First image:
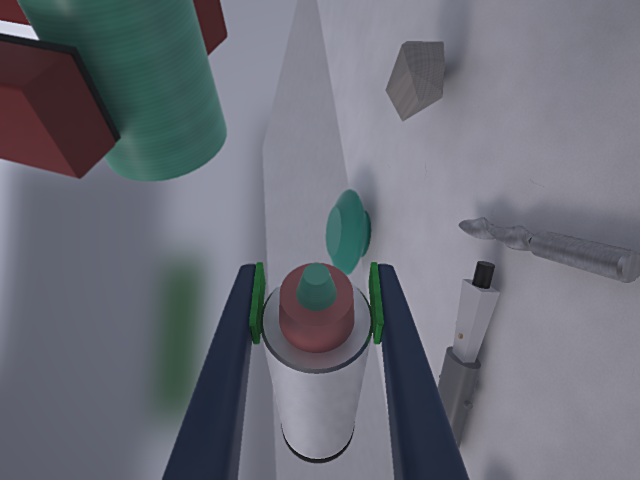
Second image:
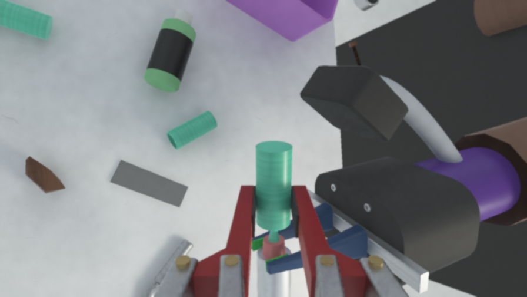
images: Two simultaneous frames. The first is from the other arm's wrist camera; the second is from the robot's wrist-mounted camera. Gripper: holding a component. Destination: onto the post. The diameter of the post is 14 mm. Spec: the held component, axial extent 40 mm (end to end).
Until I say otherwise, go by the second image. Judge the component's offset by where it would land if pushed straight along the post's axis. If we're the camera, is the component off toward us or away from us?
toward us

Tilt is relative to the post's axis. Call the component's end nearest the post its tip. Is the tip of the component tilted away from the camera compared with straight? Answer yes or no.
yes

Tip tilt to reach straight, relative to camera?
4° toward the camera.

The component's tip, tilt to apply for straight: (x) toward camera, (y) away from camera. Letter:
x
